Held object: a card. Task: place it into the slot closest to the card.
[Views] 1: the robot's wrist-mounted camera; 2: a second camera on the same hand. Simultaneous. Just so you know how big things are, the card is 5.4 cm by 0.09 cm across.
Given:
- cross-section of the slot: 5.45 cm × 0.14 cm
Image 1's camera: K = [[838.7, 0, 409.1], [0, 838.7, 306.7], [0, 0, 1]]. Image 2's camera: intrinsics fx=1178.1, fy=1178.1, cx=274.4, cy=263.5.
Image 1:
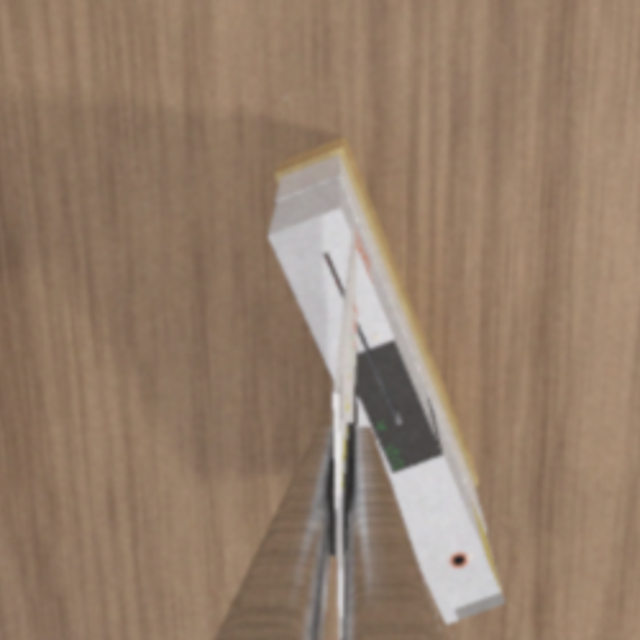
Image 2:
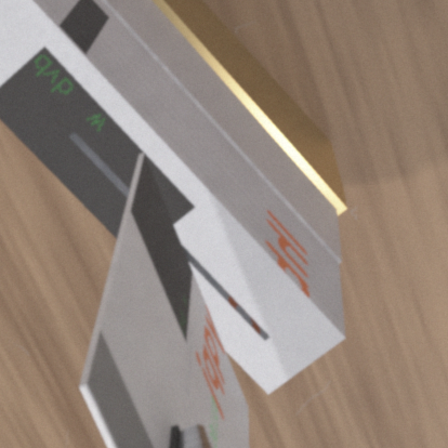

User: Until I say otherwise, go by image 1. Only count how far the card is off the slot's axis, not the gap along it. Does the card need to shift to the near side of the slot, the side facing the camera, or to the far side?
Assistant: far

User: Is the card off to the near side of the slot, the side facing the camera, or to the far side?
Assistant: near

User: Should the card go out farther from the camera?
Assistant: Yes

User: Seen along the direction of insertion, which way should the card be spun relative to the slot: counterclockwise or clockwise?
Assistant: It should be spun counterclockwise.

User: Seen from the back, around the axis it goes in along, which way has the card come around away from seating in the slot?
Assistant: Clockwise

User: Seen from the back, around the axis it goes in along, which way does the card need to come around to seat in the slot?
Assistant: Counterclockwise

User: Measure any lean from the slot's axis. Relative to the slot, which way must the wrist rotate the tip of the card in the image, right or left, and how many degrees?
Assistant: Left, 3 degrees

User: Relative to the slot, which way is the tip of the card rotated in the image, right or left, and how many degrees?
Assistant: Right, 3 degrees

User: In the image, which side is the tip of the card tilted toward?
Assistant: Right

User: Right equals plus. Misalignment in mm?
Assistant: -2 mm

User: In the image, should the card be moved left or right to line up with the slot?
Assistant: Right
